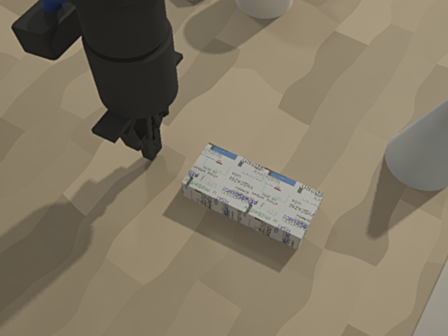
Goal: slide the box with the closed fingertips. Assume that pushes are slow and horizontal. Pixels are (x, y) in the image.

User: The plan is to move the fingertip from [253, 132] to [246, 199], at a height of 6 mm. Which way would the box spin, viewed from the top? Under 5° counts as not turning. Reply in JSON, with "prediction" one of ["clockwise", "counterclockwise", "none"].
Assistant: {"prediction": "counterclockwise"}
